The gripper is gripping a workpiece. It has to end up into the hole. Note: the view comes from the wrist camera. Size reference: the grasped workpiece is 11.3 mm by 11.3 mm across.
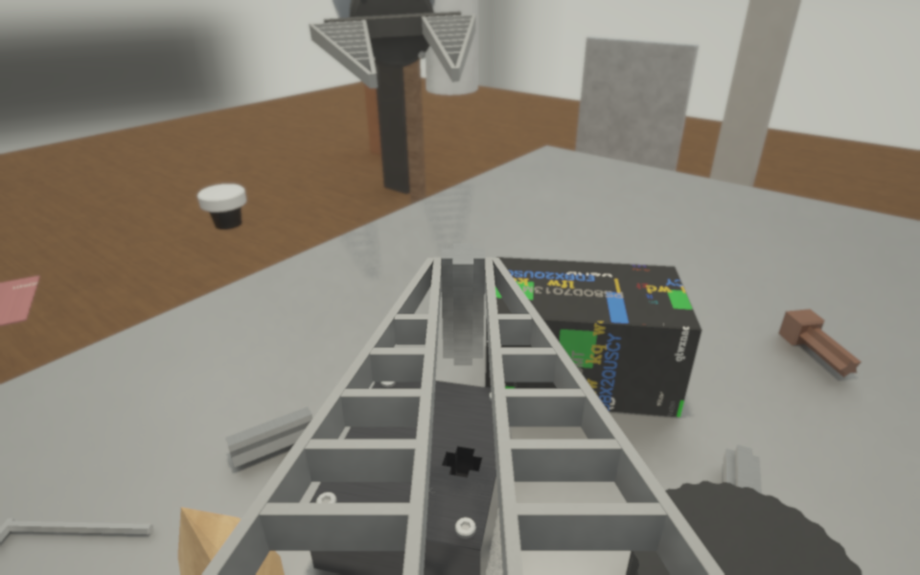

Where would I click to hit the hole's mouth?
(462,461)
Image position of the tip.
(463,352)
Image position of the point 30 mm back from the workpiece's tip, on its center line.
(463,260)
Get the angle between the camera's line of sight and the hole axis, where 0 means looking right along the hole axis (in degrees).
42 degrees
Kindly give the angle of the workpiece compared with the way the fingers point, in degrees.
90 degrees
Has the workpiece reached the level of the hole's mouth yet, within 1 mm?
No
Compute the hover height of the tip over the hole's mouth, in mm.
45 mm
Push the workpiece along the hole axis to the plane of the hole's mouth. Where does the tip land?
(463,463)
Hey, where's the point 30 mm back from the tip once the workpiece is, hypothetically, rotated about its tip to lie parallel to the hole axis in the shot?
(462,259)
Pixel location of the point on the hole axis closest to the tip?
(461,350)
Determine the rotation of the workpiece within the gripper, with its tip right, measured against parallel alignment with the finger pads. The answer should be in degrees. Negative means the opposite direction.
0
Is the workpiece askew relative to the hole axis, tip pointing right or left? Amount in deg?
0 degrees
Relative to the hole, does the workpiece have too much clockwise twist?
No.
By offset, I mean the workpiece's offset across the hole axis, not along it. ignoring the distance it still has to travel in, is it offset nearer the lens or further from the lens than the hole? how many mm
nearer the lens, 1 mm
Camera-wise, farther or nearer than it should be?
Nearer
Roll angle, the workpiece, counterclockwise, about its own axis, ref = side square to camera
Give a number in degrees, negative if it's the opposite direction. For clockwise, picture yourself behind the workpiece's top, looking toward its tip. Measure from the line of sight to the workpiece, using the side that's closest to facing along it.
0
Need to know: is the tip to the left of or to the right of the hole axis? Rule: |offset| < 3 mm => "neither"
neither
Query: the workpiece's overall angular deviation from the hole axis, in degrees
1 degree
